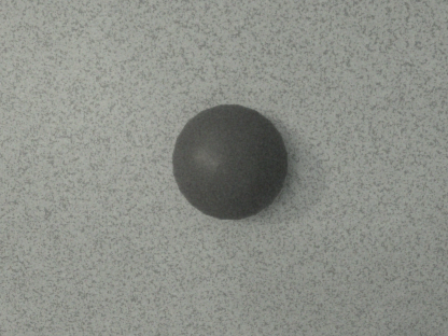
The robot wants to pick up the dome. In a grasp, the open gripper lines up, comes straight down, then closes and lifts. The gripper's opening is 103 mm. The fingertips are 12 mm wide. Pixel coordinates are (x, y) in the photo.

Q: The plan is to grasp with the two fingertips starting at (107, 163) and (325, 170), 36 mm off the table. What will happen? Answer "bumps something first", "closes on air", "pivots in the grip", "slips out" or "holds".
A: closes on air
